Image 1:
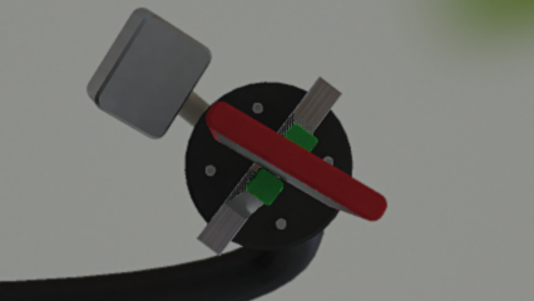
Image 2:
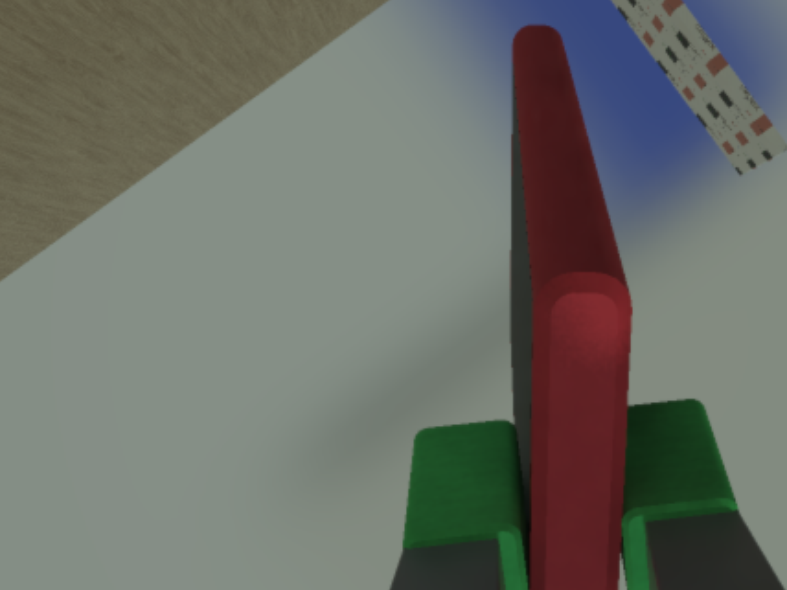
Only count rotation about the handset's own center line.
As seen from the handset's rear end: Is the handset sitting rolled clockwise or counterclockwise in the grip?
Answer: Clockwise

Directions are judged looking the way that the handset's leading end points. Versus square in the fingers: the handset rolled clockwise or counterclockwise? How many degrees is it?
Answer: 7 deg clockwise
